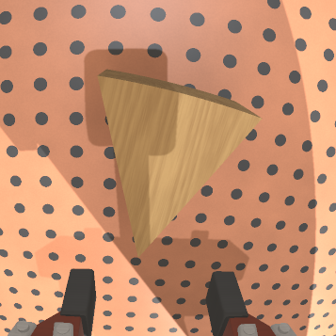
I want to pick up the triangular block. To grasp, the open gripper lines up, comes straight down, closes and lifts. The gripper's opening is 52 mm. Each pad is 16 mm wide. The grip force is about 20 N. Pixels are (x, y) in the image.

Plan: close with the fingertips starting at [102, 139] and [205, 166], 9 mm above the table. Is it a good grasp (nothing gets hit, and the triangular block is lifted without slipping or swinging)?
Yes.
